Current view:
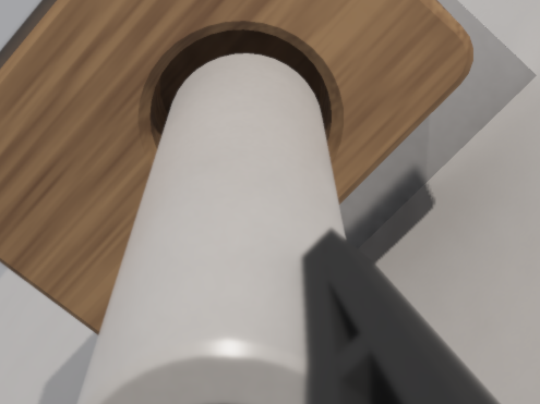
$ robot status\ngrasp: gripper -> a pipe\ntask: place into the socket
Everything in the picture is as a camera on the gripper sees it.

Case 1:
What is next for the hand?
It's lined up and straight, so guide it straight in.
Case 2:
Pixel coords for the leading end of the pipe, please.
(245, 129)
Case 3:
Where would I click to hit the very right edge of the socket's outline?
(332, 120)
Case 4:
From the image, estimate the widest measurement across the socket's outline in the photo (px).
183 px
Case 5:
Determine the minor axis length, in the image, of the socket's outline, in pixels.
173 px
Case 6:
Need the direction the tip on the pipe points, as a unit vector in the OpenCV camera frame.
[0.03, -0.34, 0.94]
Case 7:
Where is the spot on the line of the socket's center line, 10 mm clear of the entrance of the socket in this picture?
(241, 140)
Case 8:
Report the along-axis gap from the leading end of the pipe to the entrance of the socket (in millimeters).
1.8 mm
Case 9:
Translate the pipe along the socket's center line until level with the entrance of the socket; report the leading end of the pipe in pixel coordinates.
(245, 126)
